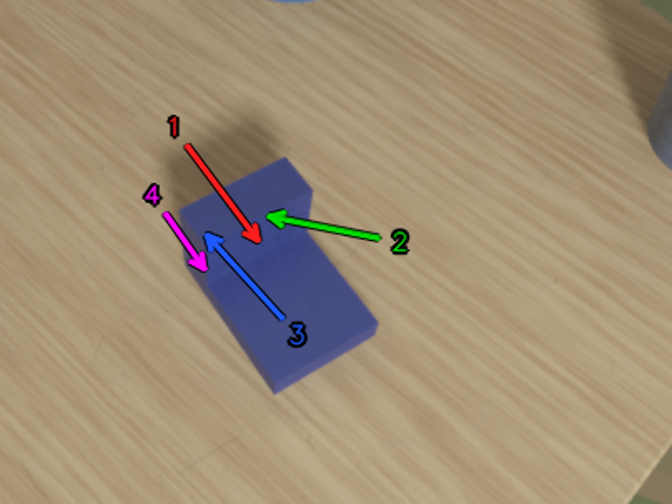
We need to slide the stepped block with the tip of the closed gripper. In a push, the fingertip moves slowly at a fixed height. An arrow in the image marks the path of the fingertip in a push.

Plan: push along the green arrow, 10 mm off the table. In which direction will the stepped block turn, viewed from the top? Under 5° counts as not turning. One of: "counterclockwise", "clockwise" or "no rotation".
counterclockwise
